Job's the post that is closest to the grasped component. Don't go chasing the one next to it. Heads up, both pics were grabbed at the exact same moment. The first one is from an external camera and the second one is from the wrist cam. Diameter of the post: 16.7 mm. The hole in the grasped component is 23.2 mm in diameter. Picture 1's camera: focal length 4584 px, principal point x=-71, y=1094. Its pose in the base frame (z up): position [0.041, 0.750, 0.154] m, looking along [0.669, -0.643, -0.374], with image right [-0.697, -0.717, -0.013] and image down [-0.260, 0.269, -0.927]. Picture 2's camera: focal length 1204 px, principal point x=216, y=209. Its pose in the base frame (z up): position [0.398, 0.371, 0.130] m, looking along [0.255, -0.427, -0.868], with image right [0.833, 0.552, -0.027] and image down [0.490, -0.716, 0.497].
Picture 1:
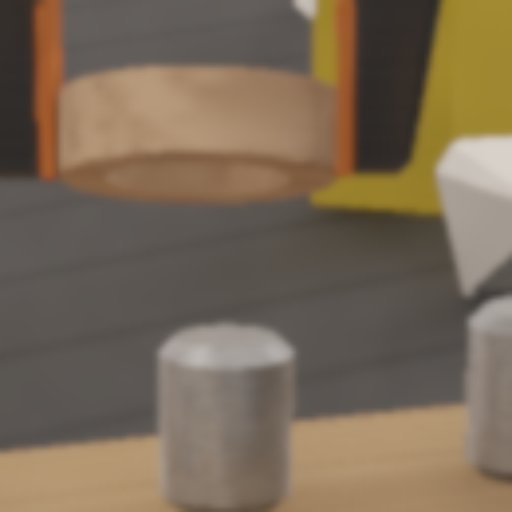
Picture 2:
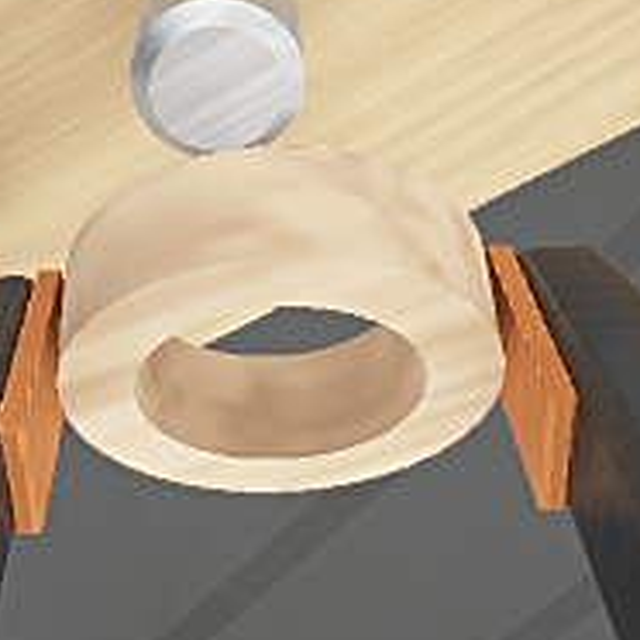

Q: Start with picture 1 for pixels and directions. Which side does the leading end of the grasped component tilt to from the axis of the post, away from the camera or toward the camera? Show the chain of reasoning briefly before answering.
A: If it were straight, the grasped component would be seen about 79° from end-on
It's seen about 100° from end-on
Its tail end leans 100 - 79 = 21° away from the camera, so its leading end points toward the camera
=> toward
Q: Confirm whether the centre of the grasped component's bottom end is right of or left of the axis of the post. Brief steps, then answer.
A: Leading end at x=198, y=178, post at x=226, y=336
Gap along the axis ≈ 17.7 mm
Pushed straight on, it lands at x=197, y=318
Its miss has a component of 29.7 px left
Scale that way ≈ 7.97 px/mm
Offset = 29.7 / 7.97 = 3.7 mm
=> left
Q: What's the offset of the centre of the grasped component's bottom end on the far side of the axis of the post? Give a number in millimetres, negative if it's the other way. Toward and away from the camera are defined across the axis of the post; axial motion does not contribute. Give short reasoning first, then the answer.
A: Picture 1: leading end at x=198, y=178, post at x=226, y=336
Picture 2: leading end at x=273, y=282, post at x=216, y=90
Let g be the gap along the axis, d the offset away from picture 1's camera, and s the offset to the right in picture 1
s ≈ -3.7 mm
In picture 1 it looks 19.5 mm out along the axis: 0.98 g + 0.22 d = 19.5
In picture 2 it looks 15.9 mm out along the axis: 0.41 g + 0.89 d + 0.2 s = 15.9
Solving: g = 17.5 mm, d = 10.6 mm
=> 10.6
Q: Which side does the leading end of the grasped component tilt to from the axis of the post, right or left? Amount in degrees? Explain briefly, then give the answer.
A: Leading end at x=198, y=178
10 mm back along its center line: x=200, y=98
If it were straight, that would be at x=199, y=98
The difference has a component of 0.8 px right
At about 8.02 px/mm, that's 0.8 / 8.02 = 0.1 mm
Its tail end leans asin(0.1 / 10) = 1° that way, so its leading end points left
=> left, 1°
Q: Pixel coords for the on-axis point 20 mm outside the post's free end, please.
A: x=228, y=175
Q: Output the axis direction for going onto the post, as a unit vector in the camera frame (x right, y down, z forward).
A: [0.01, 0.93, 0.37]
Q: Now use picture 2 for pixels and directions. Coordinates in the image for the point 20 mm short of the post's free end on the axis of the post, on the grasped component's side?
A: x=209, y=194
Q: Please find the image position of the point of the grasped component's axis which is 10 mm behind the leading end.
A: x=280, y=385
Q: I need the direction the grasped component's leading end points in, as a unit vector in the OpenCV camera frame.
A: [-0.02, -0.77, 0.63]
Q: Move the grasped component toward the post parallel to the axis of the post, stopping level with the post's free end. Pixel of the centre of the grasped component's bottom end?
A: x=271, y=183
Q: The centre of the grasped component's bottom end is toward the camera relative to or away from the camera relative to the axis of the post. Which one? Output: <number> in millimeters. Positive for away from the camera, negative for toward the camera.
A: 9.8
